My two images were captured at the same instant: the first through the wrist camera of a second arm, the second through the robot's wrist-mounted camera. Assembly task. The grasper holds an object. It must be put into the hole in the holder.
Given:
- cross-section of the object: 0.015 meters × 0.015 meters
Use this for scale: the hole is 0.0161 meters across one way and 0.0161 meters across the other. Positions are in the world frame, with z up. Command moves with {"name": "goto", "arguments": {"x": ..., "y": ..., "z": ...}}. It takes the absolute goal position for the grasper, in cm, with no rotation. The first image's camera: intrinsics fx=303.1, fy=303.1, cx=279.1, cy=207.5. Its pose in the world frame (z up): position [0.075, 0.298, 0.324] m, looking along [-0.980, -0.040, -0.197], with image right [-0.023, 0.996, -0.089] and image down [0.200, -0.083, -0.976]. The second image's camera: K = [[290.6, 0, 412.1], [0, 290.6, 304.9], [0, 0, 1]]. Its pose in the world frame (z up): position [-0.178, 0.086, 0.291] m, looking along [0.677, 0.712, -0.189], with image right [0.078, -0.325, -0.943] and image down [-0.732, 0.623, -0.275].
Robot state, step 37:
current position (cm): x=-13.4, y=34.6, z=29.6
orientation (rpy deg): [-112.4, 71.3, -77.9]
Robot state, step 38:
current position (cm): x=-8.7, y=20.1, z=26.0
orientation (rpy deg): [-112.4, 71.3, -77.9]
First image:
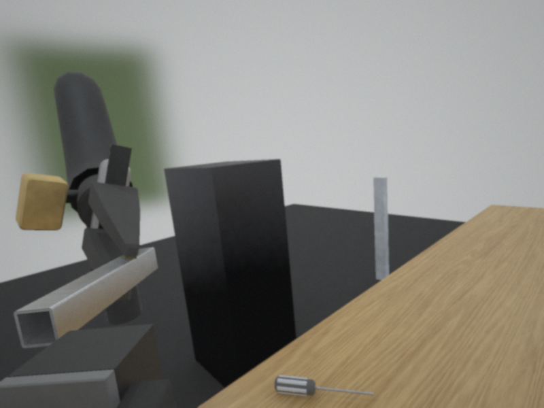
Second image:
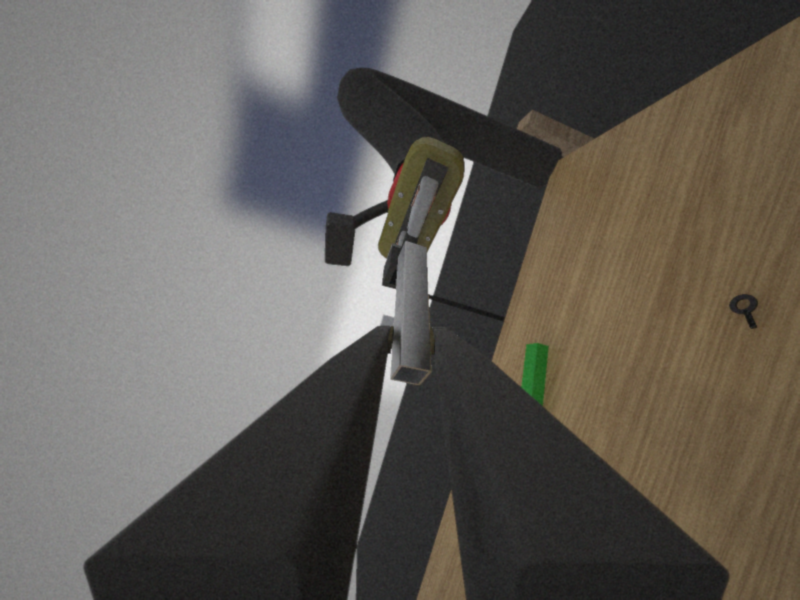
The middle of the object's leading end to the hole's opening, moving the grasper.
{"name": "goto", "arguments": {"x": -6.8, "y": 24.3, "z": 25.6}}
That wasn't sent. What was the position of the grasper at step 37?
x=-13.4, y=34.6, z=29.6
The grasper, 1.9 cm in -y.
{"name": "goto", "arguments": {"x": -8.7, "y": 18.2, "z": 26.0}}
